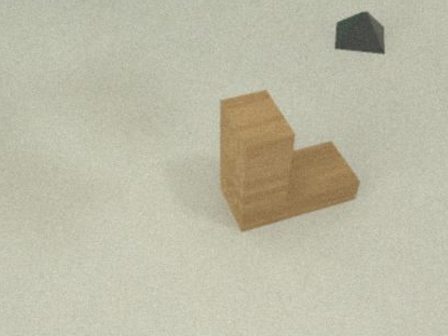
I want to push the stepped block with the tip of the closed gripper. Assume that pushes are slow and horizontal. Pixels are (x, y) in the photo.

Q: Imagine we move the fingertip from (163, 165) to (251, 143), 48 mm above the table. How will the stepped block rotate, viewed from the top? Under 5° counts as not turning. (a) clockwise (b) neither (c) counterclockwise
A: b
